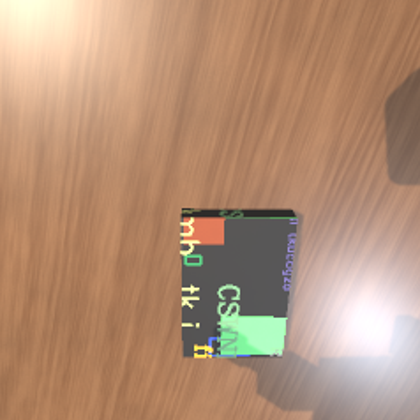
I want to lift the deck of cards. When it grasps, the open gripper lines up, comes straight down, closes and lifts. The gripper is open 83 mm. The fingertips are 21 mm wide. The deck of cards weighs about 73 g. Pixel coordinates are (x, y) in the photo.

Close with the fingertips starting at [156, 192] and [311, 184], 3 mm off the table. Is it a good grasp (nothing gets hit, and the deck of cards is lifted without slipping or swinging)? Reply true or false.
false
